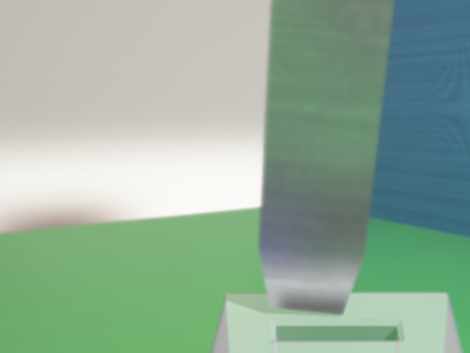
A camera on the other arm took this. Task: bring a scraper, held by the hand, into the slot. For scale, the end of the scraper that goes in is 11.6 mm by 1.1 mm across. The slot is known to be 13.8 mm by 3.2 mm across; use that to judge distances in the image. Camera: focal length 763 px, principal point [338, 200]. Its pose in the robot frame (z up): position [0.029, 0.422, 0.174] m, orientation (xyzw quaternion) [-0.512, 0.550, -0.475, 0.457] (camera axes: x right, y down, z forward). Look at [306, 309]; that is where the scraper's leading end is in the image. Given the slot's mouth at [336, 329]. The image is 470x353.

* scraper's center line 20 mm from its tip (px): [320, 145]
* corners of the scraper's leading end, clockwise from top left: [269, 304], [342, 311], [342, 314], [269, 307]
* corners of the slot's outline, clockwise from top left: [275, 321], [397, 321], [399, 337], [273, 337]
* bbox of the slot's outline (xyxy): [273, 321, 399, 337]
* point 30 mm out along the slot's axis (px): [335, 63]
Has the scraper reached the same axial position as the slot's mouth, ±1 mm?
yes
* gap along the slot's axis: 0.7 mm
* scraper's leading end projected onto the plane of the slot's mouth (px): [306, 315]
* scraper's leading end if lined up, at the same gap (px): [336, 323]
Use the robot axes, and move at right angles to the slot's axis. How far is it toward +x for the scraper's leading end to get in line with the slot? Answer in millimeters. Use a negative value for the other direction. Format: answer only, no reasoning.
-2.9
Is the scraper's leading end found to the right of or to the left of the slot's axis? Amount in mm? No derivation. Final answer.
left, 3.4 mm
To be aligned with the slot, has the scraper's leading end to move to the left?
no
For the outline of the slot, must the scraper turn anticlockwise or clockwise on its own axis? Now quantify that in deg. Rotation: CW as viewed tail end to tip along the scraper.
anticlockwise, 1.9 degrees
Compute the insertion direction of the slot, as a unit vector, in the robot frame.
[0.29, 0.00, -0.96]
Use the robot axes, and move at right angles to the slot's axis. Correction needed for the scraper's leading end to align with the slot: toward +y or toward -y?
-y
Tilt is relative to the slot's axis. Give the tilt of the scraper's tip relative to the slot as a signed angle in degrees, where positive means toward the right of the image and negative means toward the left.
-5.1°
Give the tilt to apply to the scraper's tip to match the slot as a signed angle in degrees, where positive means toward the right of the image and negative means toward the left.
+5.1°
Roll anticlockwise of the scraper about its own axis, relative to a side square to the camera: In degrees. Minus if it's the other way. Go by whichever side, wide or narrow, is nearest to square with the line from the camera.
-1.5
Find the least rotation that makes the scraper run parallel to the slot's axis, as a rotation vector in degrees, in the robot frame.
[-5, 0, -2]
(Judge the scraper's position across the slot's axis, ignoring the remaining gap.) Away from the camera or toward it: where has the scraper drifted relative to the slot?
Away from it
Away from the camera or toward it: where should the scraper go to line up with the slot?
Toward it
